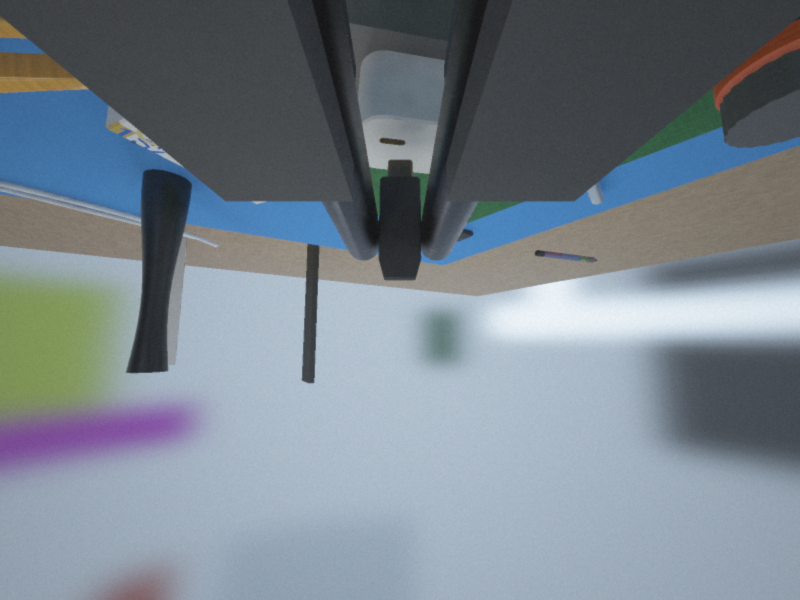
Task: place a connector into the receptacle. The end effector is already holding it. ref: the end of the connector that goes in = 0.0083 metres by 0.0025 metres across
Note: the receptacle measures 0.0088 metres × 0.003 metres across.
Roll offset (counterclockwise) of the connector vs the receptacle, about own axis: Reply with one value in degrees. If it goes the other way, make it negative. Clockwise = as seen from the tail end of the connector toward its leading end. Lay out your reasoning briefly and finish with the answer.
Across its leading end, its midline runs from (387, 161) to (412, 161)
Matched to the receptacle, that would run from (388, 159) to (412, 162)
So it's rolled about 11° counterclockwise
So: 11
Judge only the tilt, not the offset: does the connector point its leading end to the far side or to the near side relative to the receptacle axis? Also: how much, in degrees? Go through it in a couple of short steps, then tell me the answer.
If it were straight, the connector would be seen about 59° from end-on
It's seen about 56° from end-on
Its tail end leans 59 - 56 = 3° to the near side, so its leading end points to the far side
So: far side, 3 degrees
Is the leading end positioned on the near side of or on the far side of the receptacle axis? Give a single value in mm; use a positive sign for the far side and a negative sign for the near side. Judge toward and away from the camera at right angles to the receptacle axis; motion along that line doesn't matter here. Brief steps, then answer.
Leading end at (400, 161), receptacle at (392, 141)
Gap along the axis ≈ 5.7 mm
Pushed straight in, it lands at (400, 145)
Its miss has a component of 3.7 px to the far side
Scale that way ≈ 1.88 px/mm
Offset = 3.7 / 1.88 = 2.0 mm
So: 2.0
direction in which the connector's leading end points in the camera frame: [0.00, -0.98, 0.19]
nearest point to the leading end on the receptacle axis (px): (392, 157)
